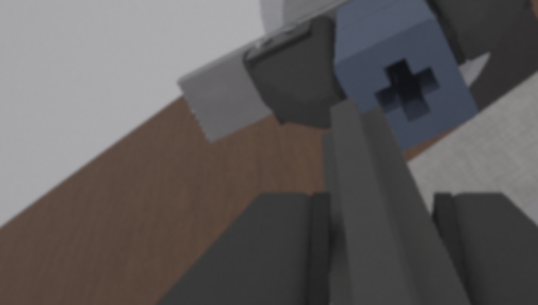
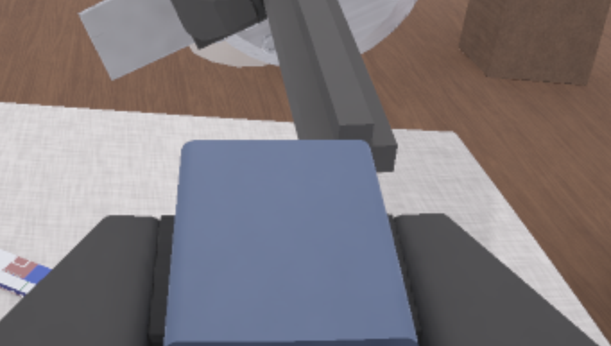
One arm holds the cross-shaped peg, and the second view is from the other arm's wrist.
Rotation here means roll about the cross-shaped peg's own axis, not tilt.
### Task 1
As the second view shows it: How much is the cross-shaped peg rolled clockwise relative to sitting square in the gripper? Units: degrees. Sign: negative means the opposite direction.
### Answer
+27

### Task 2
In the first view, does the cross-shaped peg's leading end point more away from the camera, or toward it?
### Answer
away

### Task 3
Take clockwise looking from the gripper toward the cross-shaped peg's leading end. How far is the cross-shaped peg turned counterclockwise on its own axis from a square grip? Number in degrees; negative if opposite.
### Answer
+27

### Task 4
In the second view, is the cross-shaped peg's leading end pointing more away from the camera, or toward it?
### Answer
toward
